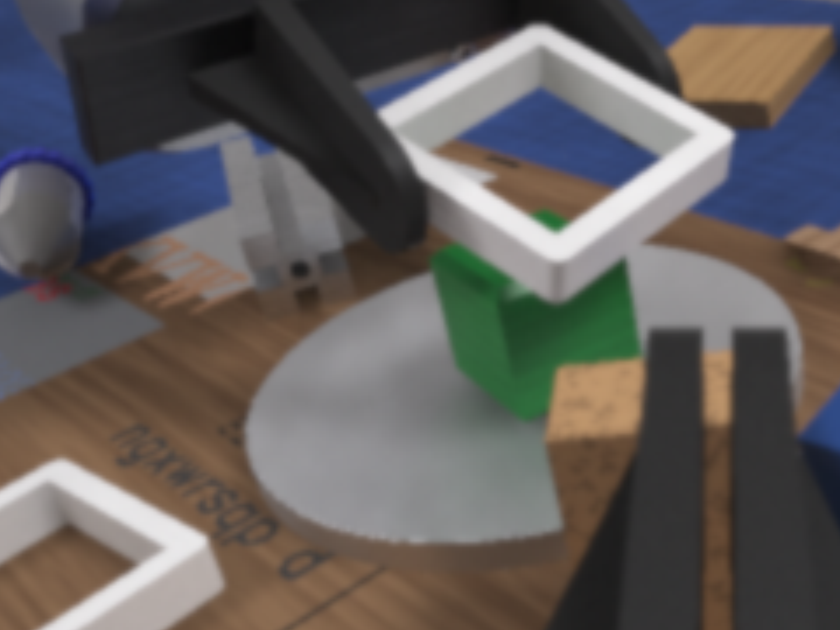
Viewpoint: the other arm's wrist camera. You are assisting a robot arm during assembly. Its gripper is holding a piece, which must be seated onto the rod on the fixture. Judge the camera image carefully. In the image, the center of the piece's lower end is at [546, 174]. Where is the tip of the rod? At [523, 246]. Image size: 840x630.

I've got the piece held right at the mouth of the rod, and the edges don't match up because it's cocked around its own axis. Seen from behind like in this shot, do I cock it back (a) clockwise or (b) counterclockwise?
a
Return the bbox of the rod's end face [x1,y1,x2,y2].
[440, 208, 609, 288]
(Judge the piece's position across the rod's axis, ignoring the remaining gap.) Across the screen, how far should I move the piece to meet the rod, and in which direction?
6.3 mm to the left
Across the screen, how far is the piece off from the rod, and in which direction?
6.3 mm to the right
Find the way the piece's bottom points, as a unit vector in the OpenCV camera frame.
[-0.12, 0.66, 0.74]
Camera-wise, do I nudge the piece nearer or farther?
nearer
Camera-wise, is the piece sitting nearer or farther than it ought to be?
farther
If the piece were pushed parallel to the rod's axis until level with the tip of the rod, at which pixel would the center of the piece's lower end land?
[556, 227]
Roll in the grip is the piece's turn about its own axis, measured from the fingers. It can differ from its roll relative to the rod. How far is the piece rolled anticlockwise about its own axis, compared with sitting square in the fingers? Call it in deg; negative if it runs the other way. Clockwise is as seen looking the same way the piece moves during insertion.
+11
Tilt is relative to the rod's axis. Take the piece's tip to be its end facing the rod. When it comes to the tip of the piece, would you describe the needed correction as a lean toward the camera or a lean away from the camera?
Toward
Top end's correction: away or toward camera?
away
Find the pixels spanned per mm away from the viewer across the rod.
2.4
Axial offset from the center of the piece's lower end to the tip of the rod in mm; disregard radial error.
10.1 mm
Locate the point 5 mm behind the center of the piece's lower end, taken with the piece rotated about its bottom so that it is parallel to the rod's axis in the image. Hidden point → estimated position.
[541, 147]
